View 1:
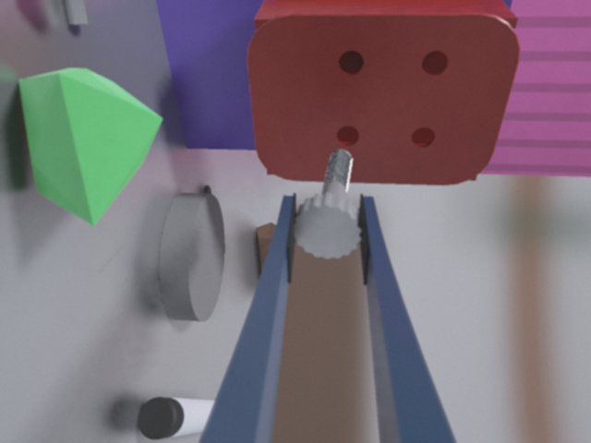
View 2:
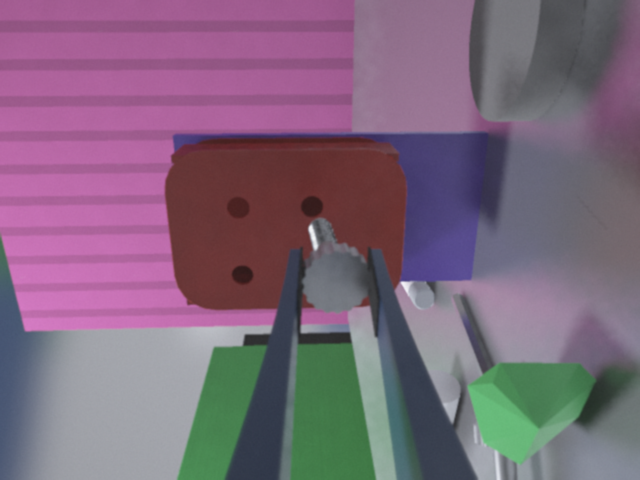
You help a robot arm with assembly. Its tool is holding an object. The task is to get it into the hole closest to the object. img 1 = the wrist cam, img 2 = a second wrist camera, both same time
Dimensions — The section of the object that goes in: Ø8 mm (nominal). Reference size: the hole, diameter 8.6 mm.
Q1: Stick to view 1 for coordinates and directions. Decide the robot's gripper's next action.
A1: Swing the object's tail end 4 deg right, pivoting on its tip. Move the object 2 mm right and 2 mm away from the camera. Then push it straight in.
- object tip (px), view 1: (340, 158)
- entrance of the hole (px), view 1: (347, 136)
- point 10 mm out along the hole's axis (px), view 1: (347, 149)
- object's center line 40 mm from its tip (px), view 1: (326, 231)
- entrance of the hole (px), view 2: (312, 206)
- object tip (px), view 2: (320, 228)
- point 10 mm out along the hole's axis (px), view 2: (312, 215)
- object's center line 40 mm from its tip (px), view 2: (336, 281)
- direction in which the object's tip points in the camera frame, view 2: [-0.11, -0.38, 0.92]
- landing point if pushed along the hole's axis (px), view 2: (318, 211)
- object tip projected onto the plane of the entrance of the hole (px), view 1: (341, 131)

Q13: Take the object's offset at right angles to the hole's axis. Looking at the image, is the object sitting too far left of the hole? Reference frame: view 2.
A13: No
